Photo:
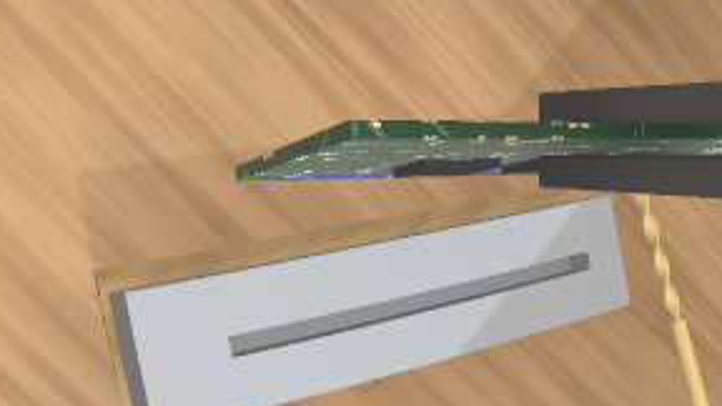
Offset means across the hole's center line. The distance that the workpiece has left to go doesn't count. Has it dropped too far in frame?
No
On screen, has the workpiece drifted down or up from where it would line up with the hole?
Up
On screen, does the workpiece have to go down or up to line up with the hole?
Down
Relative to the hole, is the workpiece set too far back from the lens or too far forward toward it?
Too far forward toward the lens, 10.2 mm.
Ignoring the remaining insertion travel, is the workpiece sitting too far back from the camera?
No.
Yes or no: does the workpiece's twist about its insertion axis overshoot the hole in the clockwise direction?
Yes
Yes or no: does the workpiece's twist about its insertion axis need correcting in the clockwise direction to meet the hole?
No
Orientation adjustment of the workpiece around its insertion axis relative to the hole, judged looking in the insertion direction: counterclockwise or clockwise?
counterclockwise
